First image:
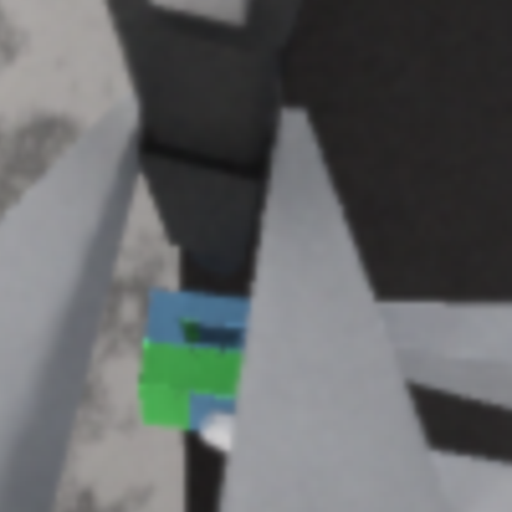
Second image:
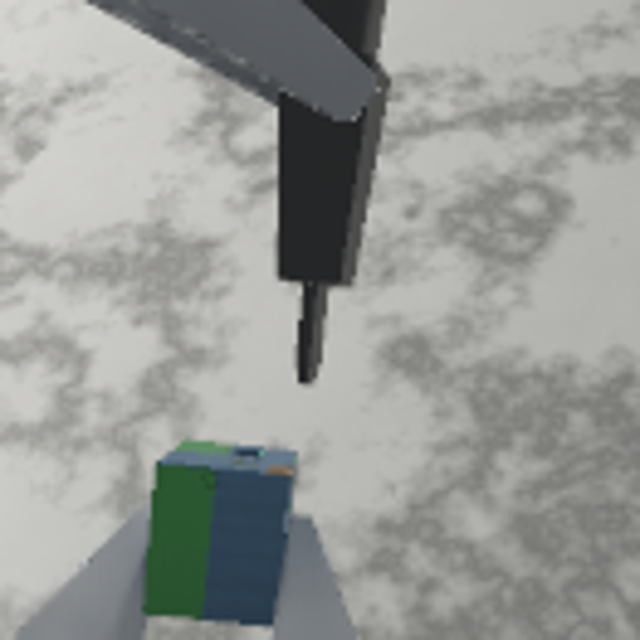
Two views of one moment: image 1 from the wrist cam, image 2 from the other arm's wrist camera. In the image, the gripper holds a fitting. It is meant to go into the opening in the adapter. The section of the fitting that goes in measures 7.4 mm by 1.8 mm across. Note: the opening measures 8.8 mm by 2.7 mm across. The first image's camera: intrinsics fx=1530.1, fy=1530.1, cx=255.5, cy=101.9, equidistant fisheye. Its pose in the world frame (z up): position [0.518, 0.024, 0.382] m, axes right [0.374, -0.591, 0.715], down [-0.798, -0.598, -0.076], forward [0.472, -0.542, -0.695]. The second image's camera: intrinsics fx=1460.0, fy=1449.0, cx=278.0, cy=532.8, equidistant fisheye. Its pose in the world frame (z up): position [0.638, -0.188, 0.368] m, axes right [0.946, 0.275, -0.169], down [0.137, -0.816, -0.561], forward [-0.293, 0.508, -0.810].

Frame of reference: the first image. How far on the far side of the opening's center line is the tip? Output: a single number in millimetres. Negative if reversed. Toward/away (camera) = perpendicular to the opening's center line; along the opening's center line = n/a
5.8
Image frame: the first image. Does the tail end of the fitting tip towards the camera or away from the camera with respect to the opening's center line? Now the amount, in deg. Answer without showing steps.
0 degrees
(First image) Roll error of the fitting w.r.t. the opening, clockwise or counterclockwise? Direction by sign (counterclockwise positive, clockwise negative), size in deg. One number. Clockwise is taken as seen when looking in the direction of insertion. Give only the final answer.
-10
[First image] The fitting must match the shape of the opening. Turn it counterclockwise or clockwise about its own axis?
counterclockwise
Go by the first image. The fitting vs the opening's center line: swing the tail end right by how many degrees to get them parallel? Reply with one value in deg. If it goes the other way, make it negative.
1
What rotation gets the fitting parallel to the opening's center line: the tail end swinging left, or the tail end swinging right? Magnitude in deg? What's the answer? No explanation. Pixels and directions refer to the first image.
1 degree right
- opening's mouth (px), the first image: (212,334)
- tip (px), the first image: (216,267)
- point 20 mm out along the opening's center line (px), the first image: (212,272)
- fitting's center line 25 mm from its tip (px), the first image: (212,176)
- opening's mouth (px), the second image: (247,452)
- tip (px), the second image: (305,384)
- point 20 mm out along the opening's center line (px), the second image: (264,279)
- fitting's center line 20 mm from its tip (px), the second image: (322,211)
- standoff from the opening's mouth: 8.4 mm
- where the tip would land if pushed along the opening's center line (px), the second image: (298,457)
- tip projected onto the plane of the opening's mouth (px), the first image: (216,293)
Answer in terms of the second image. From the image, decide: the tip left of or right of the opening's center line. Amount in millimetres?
5.8 mm right
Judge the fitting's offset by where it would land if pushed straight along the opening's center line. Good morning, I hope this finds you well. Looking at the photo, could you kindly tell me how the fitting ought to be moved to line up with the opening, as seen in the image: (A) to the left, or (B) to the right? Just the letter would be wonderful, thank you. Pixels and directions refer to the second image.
A
